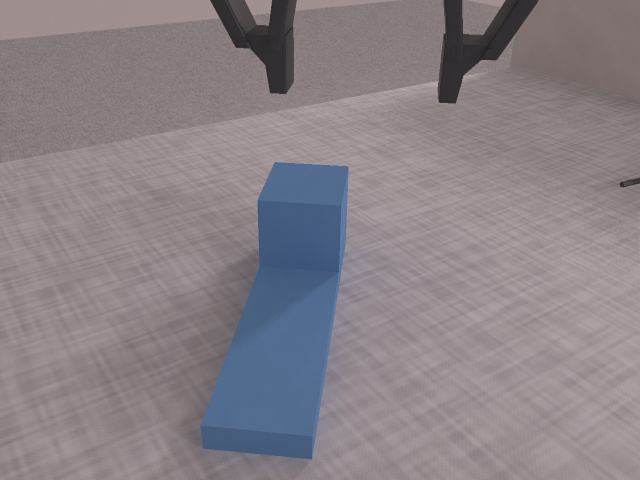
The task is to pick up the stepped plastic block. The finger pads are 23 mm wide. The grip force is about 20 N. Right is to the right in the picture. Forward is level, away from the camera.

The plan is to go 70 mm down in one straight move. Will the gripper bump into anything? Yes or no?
Yes
